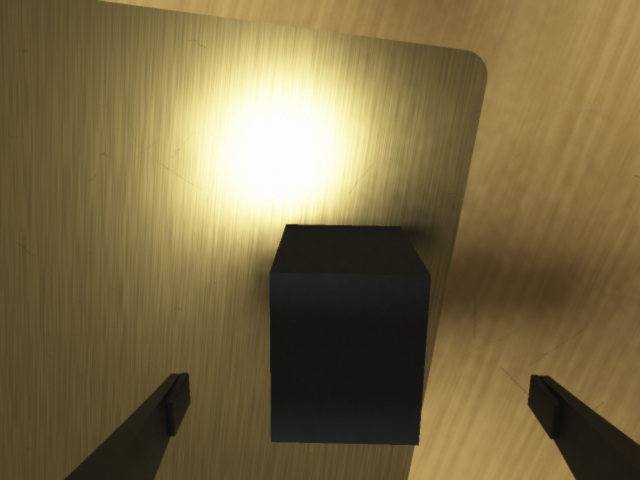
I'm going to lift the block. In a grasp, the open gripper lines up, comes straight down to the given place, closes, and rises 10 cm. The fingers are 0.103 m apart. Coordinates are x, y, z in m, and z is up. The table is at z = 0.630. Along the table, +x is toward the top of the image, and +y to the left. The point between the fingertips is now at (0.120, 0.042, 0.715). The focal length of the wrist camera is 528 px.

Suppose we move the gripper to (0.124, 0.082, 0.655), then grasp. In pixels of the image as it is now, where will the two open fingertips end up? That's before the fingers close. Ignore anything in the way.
(129, 303) and (378, 304)

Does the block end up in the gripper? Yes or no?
No
